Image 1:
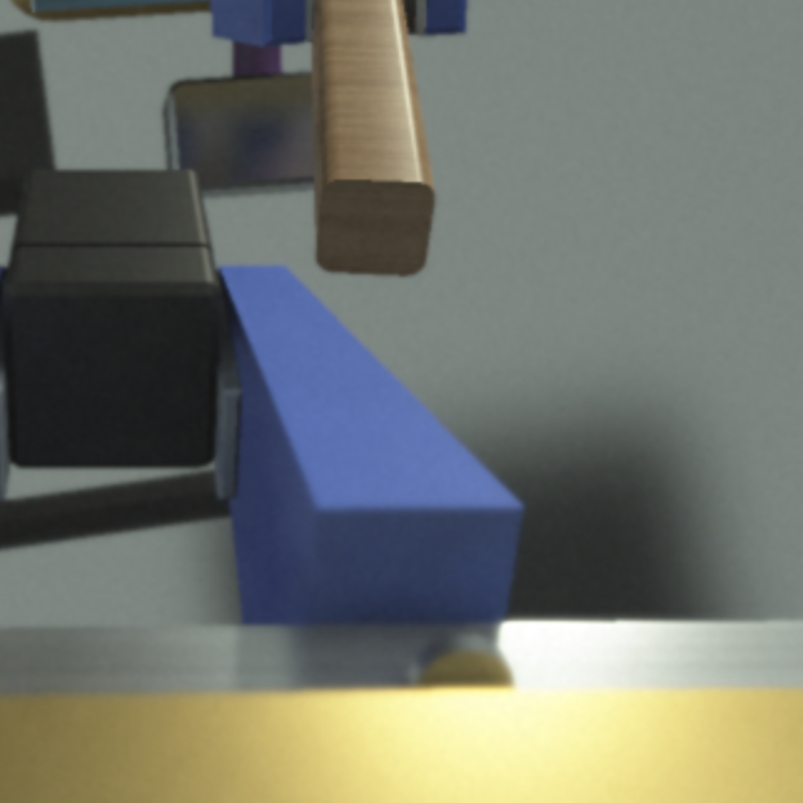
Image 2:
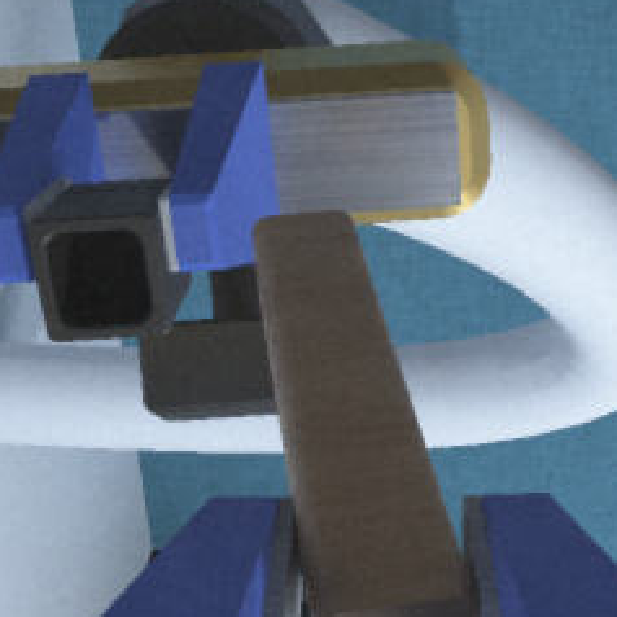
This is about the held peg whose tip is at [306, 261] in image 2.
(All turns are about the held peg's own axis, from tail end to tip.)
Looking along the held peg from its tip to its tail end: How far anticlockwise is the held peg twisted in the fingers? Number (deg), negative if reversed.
-2
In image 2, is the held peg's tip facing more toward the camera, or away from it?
Away
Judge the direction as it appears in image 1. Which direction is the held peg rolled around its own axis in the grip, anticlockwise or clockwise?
Clockwise
